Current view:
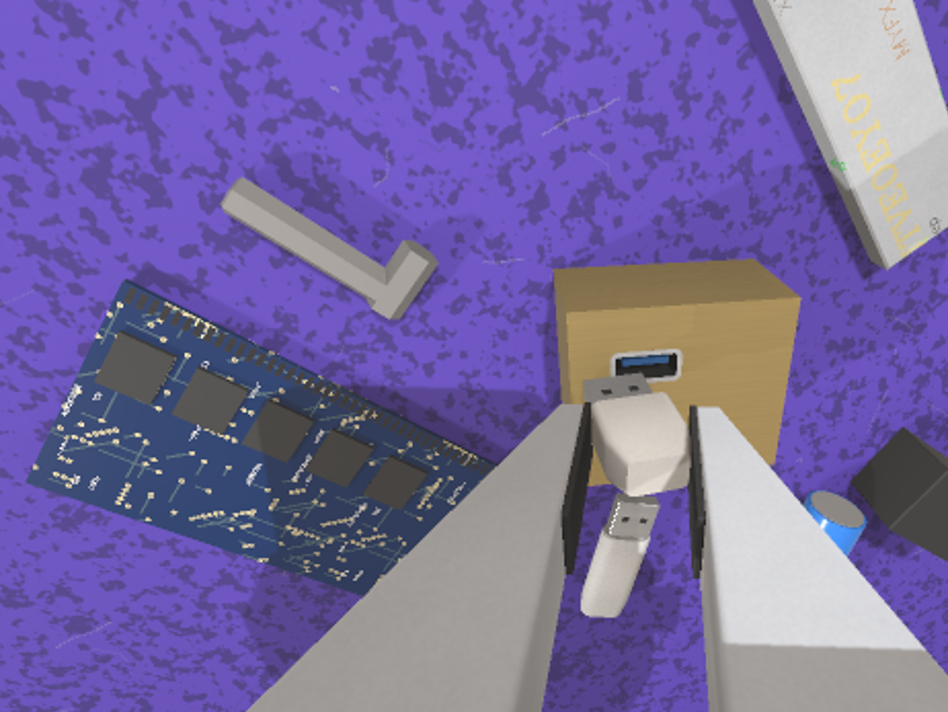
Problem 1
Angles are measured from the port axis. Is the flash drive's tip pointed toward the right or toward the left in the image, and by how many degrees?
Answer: Toward the left, 3.6°
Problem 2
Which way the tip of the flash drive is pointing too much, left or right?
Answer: It points too much to the left.
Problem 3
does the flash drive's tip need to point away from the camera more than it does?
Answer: yes
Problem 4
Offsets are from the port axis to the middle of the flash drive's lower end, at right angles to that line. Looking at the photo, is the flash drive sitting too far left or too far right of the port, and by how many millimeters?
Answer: Too far left, 8 mm
